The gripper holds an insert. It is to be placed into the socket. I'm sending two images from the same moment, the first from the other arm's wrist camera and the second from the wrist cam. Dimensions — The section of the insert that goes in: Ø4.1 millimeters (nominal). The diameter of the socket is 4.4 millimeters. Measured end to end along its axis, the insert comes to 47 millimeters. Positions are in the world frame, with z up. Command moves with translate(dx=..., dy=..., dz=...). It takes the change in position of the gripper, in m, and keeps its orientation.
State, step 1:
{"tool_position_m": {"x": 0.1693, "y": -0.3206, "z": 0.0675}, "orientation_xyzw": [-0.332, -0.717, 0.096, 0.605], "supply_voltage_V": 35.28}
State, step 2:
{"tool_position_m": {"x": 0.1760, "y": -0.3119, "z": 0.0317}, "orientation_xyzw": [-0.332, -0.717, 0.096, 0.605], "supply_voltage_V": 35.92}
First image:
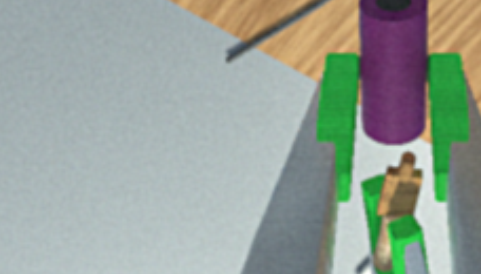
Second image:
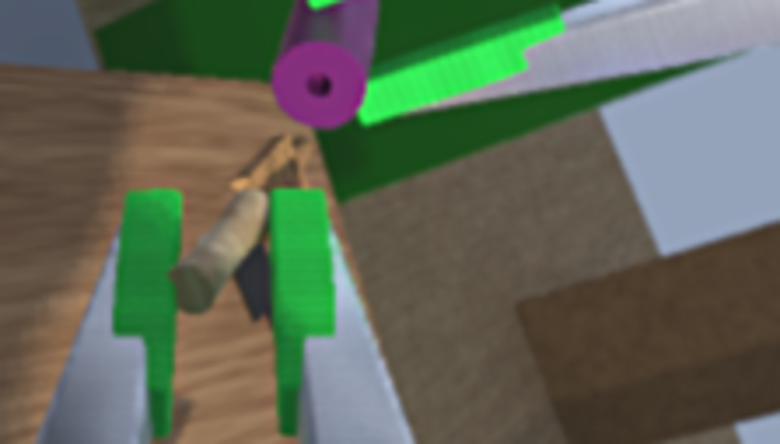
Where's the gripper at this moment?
{"x": 0.1760, "y": -0.3119, "z": 0.0317}

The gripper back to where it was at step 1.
translate(dx=-0.0067, dy=-0.0087, dz=0.0358)
